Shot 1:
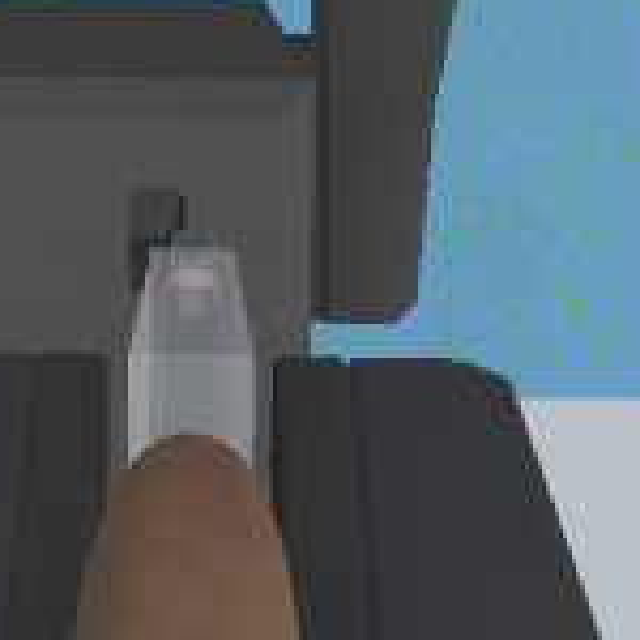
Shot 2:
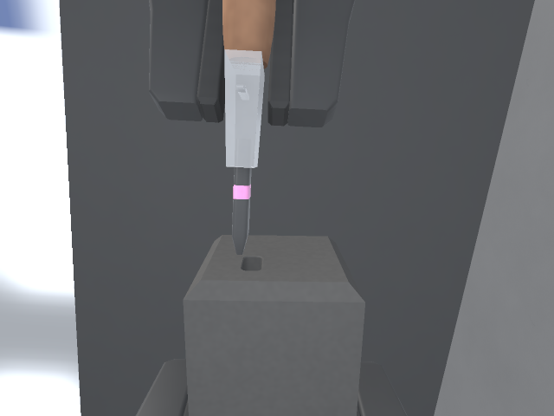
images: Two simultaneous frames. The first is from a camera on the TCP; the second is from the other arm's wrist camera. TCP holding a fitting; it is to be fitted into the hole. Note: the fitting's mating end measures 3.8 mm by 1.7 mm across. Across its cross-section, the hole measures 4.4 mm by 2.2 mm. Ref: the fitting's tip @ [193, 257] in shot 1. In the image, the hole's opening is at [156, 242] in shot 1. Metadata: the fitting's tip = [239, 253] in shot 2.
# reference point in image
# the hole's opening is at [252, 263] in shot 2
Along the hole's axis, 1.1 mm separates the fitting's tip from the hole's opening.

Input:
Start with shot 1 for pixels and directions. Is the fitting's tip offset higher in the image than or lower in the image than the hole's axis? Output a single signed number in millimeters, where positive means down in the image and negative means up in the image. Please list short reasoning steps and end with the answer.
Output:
Tip at [193, 257], hole at [156, 242]
Gap along the axis ≈ 1.1 mm
Pushed straight in, it lands at [192, 250]
Its miss has a component of 8.9 px down in the image
Scale that way ≈ 25.25 px/mm
Offset = 8.9 / 25.25 = 0.4 mm
Answer: +0.4
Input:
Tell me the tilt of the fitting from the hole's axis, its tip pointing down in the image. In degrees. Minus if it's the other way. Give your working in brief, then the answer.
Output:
Tip at [193, 257]
20 mm back along its center line: [188, 509]
If it were straight, that would be at [214, 437]
The difference has a component of 73.2 px down in the image
At about 36.13 px/mm, that's 73.2 / 36.13 = 2.0 mm
Its back end leans asin(2.0 / 20) = 6° that way, so its tip points up in the image
Answer: -6
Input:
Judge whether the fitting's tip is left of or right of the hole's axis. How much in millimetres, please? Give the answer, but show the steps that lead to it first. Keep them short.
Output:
Tip at [193, 257], hole at [156, 242]
Gap along the axis ≈ 1.1 mm
Pushed straight in, it lands at [192, 250]
Its miss has a component of 36.1 px right
Scale that way ≈ 24.48 px/mm
Offset = 36.1 / 24.48 = 1.5 mm
Answer: 1.5 mm right
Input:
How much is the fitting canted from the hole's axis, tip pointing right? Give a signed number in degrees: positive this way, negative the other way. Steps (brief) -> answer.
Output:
Tip at [193, 257]
20 mm back along its center line: [188, 509]
If it were straight, that would be at [214, 437]
The difference has a component of 25.3 px left
At about 34.56 px/mm, that's 25.3 / 34.56 = 0.7 mm
Its back end leans asin(0.7 / 20) = 2° that way, so its tip points right
Answer: +2
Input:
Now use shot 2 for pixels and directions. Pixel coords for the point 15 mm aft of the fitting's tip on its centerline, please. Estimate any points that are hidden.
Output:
[244, 121]
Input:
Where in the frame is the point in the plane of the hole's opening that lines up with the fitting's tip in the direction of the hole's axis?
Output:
[240, 261]
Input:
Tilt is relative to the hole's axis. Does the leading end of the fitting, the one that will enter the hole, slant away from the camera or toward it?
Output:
toward
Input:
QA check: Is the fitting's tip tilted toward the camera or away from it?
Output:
The tip is tilted 6° toward the camera.
